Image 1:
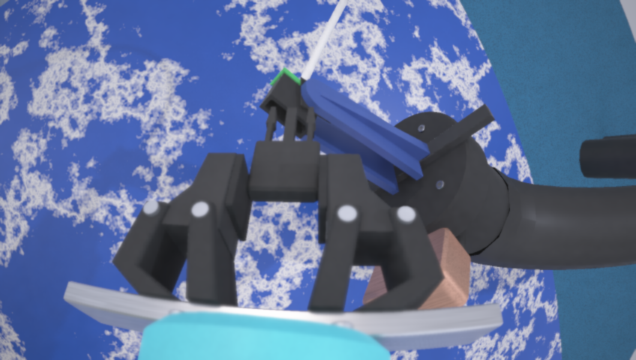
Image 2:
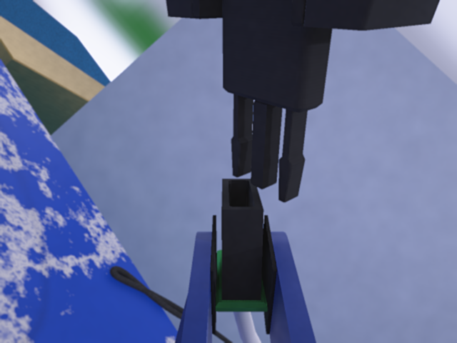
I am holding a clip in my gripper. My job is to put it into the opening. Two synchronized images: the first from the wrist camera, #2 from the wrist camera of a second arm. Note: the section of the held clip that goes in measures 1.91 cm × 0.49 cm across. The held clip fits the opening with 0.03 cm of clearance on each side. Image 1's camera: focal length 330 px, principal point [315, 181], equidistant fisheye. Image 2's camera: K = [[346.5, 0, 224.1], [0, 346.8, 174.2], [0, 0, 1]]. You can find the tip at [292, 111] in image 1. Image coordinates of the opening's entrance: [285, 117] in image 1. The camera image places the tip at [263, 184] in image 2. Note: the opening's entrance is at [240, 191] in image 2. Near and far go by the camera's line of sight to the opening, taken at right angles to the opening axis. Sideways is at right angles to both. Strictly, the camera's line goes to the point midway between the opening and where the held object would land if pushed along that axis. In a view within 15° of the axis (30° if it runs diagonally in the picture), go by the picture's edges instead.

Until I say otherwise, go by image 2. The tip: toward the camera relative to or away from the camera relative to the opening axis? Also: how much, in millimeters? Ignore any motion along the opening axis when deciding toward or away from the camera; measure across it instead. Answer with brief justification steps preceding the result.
Image 2: tip at [263, 184], opening at [240, 191]
Image 1: tip at [292, 111], opening at [285, 117]
Let g be the gap along the axis, d the offset away from image 2's camera, and s the offset to the right in image 2
s ≈ 5.5 mm
In image 2 it looks 1.8 mm out along the axis: 0.95 g + 0.32 d - 0.01 s = 1.8
In image 1 it looks 1.4 mm across the axis (right is positive): -0.94 d + 0.35 s = 1.4
Solving: g = 1.8 mm, d = 0.6 mm
So: away, 0.6 mm
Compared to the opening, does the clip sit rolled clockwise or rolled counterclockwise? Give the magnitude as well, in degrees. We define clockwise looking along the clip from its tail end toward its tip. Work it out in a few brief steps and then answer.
Across its tip, its midline runs from [239, 172] to [291, 199]
Matched to the opening, that would run from [260, 168] to [267, 204]
So it's rolled about 40° counterclockwise
So: counterclockwise, 40°
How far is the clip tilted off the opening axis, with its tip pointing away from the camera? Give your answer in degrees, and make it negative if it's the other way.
12
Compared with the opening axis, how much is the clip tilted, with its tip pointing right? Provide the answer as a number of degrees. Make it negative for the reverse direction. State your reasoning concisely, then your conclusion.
Tip at [263, 184]
30 mm back along its center line: [271, 50]
If it were straight, that would be at [267, 49]
The difference has a component of 2.4 px right
At about 4.92 px/mm, that's 2.4 / 4.92 = 0.5 mm
Its tail end leans asin(0.5 / 30) = 1° that way, so its tip points left
So: -1
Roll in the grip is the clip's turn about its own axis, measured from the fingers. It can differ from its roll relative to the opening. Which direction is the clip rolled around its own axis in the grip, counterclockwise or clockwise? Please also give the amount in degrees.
0°
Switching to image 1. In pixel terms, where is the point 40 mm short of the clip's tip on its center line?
[283, 189]
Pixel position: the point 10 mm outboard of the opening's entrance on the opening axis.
[279, 130]
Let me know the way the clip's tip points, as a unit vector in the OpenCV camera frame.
[0.03, -0.77, 0.64]
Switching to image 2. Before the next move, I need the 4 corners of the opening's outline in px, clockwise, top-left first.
[228, 180], [248, 180], [255, 206], [229, 206]
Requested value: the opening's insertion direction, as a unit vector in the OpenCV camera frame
[0.00, 0.96, 0.27]
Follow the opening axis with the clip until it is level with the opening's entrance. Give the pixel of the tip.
[263, 191]
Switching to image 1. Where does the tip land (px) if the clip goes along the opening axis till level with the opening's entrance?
[293, 109]
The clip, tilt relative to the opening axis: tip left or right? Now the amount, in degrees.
left, 11°
